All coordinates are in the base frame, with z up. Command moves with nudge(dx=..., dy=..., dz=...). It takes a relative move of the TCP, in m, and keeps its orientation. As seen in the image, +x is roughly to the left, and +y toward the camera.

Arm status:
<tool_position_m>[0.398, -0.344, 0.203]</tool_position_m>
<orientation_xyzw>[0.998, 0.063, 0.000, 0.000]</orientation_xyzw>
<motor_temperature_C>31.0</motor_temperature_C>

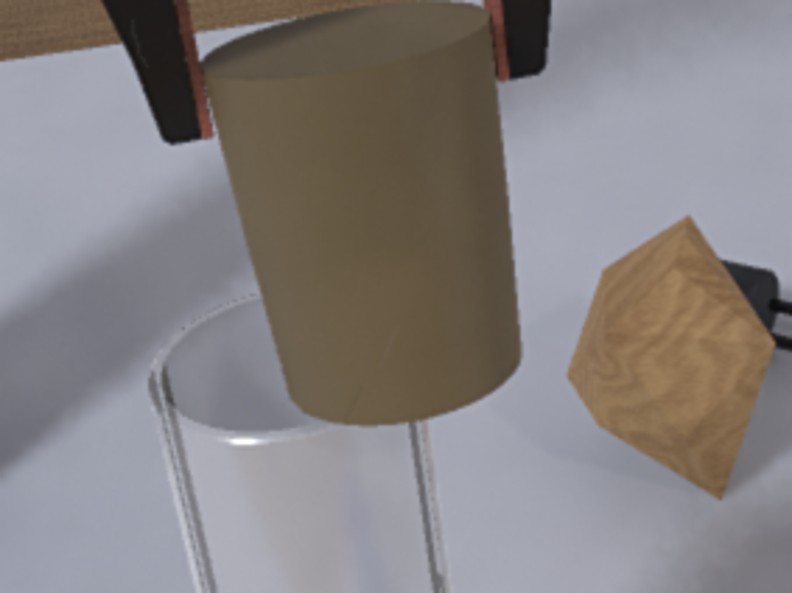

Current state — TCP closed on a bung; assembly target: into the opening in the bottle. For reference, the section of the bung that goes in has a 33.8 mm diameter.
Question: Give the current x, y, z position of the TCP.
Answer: [0.398, -0.344, 0.203]
